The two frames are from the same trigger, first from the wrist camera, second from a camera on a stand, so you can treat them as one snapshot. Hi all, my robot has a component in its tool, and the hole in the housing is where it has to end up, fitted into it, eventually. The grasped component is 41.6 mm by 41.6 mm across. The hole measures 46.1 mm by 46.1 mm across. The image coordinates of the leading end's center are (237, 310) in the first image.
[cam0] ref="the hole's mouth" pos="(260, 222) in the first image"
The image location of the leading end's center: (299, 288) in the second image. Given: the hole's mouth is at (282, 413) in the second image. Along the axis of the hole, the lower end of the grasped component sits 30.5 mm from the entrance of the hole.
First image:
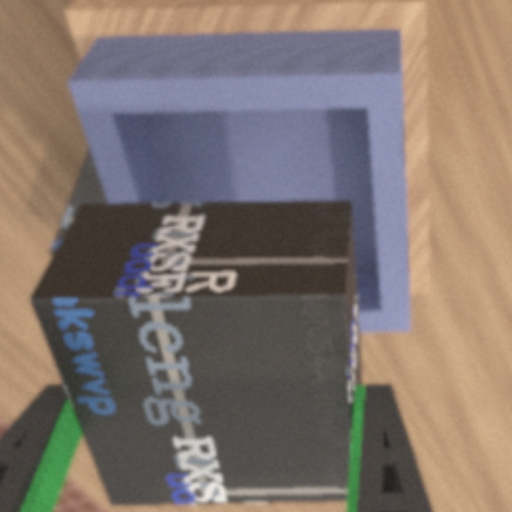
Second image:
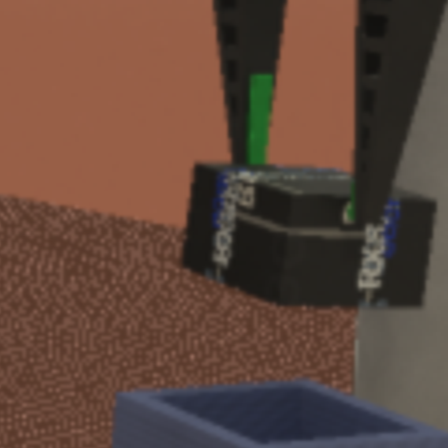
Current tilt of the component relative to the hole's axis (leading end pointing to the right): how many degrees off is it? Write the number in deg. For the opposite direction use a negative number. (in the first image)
0
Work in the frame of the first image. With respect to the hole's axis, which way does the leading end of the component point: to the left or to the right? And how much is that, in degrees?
0°
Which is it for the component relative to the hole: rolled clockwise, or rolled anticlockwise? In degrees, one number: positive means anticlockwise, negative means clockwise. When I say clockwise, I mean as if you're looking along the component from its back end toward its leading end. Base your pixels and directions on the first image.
-1
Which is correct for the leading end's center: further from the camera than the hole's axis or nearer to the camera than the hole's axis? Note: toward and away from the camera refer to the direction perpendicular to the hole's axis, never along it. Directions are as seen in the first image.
Nearer
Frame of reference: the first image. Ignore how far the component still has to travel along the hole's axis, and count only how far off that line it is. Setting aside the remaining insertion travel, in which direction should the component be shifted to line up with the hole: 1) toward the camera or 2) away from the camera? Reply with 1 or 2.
2
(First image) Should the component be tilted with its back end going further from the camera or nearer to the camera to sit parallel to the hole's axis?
Further
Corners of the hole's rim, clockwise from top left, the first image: (111, 113), (367, 107), (381, 310), (173, 314)
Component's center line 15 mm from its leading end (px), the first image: (225, 365)
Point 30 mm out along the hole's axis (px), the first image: (237, 317)
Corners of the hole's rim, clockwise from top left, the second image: (149, 396), (302, 385), (419, 430), (260, 444)
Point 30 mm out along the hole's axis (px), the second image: (291, 290)
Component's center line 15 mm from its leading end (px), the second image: (307, 226)
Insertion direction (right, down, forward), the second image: [-0.06, 0.99, 0.09]
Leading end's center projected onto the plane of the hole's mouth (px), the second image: (290, 413)
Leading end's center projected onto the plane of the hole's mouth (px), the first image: (260, 213)
